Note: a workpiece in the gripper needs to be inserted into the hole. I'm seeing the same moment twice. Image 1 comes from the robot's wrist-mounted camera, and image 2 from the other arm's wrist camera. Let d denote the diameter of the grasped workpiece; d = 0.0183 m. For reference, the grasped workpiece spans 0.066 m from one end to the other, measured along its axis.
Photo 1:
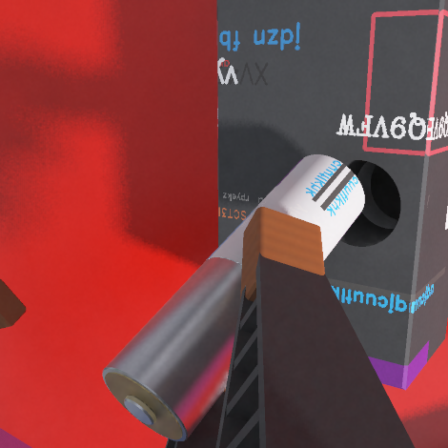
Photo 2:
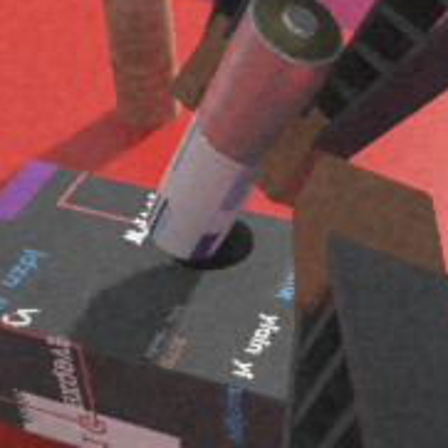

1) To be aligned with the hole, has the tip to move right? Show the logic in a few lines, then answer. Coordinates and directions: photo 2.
Tip at [184, 226], hole at [211, 241]
Gap along the axis ≈ 6.9 mm
Pushed straight in, it lands at [186, 249]
Its miss has a component of 25.3 px left
Scale that way ≈ 4.23 px/mm
Offset = 25.3 / 4.23 = 6.0 mm
=> Yes
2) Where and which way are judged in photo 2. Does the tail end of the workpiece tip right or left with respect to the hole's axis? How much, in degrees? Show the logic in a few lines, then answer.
Tip at [184, 226]
50 mm back along its center line: [266, 81]
If it were straight, that would be at [163, 22]
The difference has a component of 96.3 px right
At about 5.25 px/mm, that's 96.3 / 5.25 = 18.3 mm
Its tail end leans asin(18.3 / 50) = 21° that way, so its tip points left
=> 21 degrees right
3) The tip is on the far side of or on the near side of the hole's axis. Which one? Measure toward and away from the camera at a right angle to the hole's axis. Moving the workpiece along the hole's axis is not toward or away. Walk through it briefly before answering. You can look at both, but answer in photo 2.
Photo 2: tip at [184, 226], hole at [211, 241]
Photo 1: tip at [329, 188], hole at [358, 204]
Let g be the gap along the axis, d the offset away from photo 2's camera, and s the offset to the right in photo 2
s ≈ -6.0 mm
In photo 2 it looks 3.9 mm out along the axis: 0.77 g + 0.64 d + 0.01 s = 3.9
In photo 1 it looks 4.8 mm out along the axis: 0.41 g - 0.91 d + 0.01 s = 4.8
Solving: g = 7.0 mm, d = -2.2 mm
=> Near side
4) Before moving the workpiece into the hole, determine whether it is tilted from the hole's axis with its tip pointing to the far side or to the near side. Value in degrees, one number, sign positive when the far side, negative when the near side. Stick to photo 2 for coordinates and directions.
18
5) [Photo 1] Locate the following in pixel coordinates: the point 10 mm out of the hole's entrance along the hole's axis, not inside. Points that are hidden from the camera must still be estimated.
[341, 211]
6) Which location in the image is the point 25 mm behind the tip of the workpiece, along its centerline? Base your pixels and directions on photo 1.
[270, 256]
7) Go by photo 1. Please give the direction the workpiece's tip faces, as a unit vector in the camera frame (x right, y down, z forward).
[0.54, -0.64, 0.55]
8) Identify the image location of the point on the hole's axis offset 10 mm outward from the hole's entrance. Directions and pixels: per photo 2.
[208, 208]
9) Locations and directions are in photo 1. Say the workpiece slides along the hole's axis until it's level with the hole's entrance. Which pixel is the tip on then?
[341, 184]
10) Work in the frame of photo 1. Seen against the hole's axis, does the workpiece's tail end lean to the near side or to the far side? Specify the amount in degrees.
17 degrees to the far side
